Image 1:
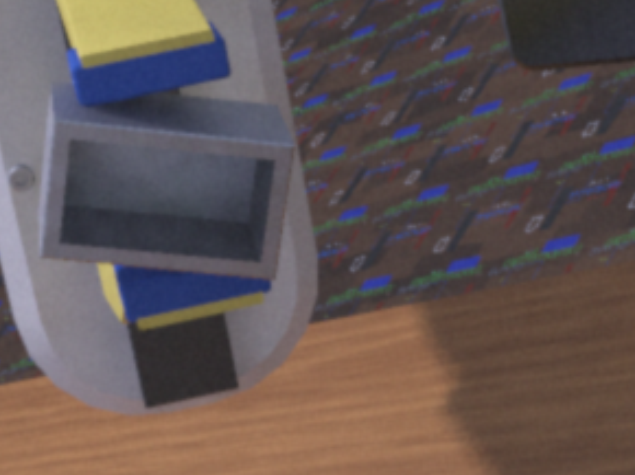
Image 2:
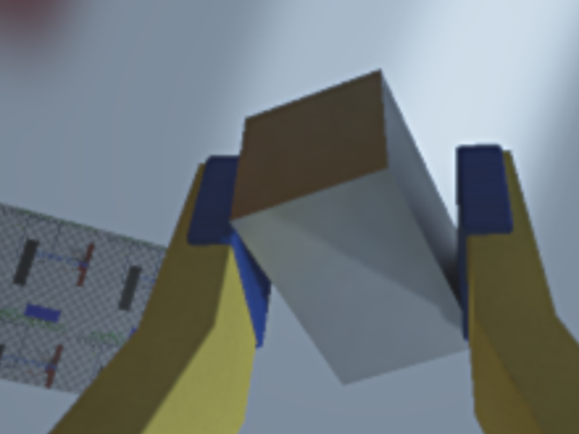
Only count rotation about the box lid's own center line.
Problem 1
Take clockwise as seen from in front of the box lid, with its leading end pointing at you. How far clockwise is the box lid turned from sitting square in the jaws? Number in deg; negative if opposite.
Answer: 18
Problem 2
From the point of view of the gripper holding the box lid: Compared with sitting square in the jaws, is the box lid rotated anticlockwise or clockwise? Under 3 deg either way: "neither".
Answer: anticlockwise
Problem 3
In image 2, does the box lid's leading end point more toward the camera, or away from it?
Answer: away
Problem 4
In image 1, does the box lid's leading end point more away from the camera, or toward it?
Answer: toward
